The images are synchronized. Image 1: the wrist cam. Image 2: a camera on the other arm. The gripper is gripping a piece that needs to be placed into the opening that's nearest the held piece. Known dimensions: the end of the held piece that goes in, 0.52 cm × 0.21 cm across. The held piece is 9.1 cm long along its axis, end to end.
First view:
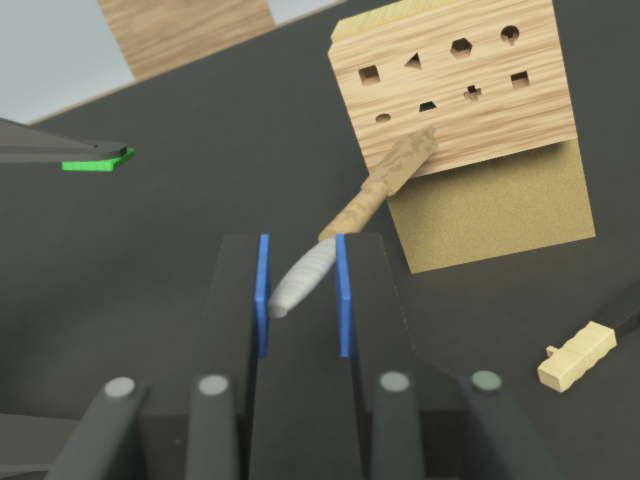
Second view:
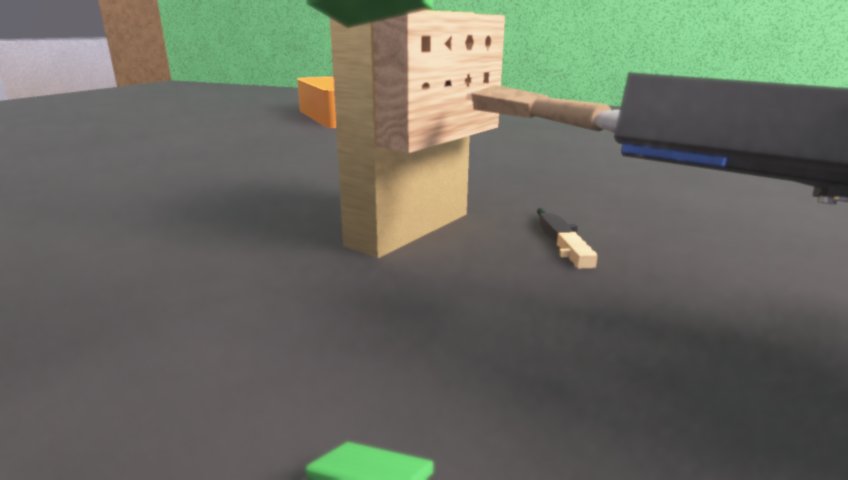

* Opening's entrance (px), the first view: (427, 106)
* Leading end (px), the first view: (428, 129)
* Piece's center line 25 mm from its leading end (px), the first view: (396, 168)
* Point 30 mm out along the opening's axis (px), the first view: (424, 144)
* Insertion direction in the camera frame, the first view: [0.15, -0.52, 0.84]
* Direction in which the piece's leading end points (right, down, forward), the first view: [0.48, -0.55, 0.68]
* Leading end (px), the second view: (470, 95)
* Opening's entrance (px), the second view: (448, 83)
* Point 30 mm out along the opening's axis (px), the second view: (516, 89)
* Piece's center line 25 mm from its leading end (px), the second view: (513, 102)
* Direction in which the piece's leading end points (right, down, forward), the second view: [-0.54, -0.32, 0.78]
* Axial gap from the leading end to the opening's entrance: 11 mm
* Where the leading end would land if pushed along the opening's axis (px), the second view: (447, 92)
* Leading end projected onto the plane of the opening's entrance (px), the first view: (429, 116)

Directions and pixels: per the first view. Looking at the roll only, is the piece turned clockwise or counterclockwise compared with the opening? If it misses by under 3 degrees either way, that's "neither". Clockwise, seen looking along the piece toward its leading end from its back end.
Counterclockwise

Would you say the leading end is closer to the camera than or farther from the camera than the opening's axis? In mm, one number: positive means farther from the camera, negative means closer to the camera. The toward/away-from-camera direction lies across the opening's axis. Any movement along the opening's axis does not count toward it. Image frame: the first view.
3

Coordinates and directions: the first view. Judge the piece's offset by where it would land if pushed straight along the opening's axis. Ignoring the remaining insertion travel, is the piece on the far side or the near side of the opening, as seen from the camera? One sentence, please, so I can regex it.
It is on the far side.

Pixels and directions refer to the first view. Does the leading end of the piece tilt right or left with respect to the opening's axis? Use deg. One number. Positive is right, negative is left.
20

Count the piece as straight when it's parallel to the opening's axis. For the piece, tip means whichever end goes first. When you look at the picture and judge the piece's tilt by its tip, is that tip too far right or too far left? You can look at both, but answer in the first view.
The tip is too far right.

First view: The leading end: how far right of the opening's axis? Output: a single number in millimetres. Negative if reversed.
1

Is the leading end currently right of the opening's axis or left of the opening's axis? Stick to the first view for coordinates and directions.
Right

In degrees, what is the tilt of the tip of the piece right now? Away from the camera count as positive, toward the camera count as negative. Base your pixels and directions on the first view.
-6°

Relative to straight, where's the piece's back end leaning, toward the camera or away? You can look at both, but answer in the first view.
It's leaning away from the camera.
